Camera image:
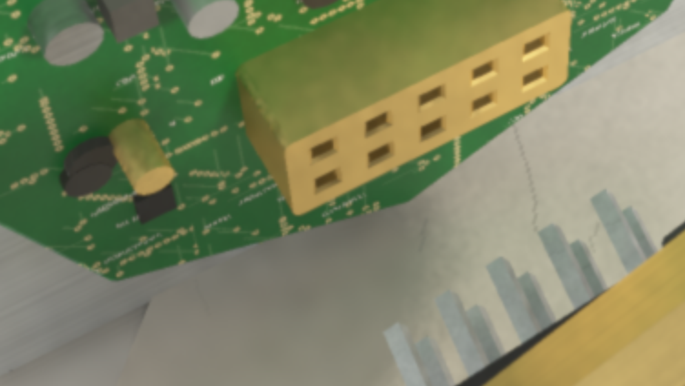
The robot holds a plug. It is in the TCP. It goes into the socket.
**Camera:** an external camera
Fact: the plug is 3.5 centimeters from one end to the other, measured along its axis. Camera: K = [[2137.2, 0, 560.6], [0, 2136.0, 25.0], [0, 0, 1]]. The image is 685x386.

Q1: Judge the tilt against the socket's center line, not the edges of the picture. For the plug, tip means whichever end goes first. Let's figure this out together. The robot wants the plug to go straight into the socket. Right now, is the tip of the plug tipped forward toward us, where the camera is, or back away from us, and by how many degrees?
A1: Back away from us, 2 degrees.
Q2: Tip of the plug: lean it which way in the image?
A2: Left
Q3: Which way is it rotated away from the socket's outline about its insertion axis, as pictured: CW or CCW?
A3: CCW
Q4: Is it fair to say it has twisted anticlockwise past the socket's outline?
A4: Yes
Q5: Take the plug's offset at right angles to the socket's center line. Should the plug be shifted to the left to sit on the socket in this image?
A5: No
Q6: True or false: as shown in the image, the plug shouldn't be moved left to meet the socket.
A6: True
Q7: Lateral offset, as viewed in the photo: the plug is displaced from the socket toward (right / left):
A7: Left
